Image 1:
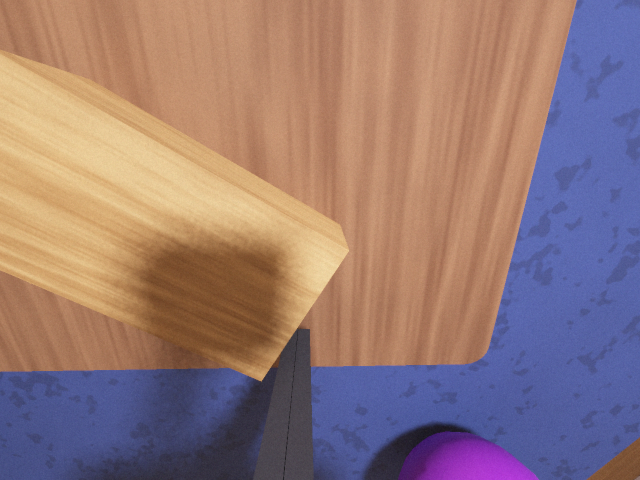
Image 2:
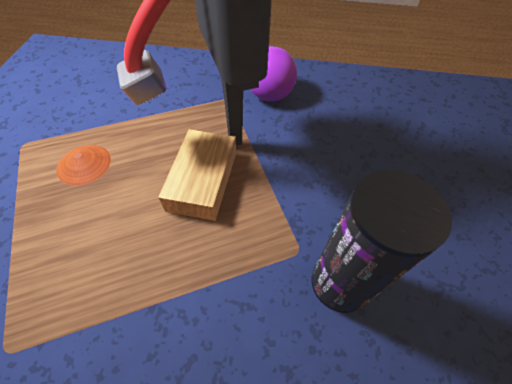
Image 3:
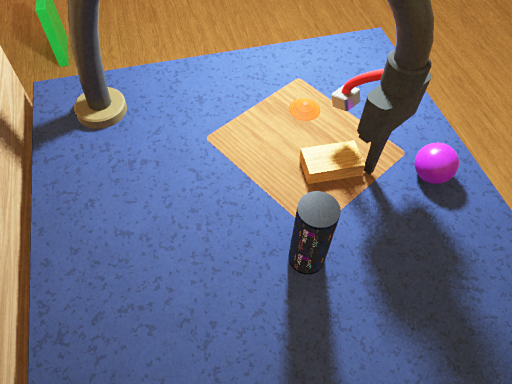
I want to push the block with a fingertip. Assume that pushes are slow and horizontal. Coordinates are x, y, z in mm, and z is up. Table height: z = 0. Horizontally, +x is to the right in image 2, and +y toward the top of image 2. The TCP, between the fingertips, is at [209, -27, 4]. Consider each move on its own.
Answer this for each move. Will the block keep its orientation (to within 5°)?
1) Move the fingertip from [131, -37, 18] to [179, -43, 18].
No.
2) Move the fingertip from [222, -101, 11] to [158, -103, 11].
No.
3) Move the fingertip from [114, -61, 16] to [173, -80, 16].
Yes.
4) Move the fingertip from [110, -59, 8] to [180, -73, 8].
No.
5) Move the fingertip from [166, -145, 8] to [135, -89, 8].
No.
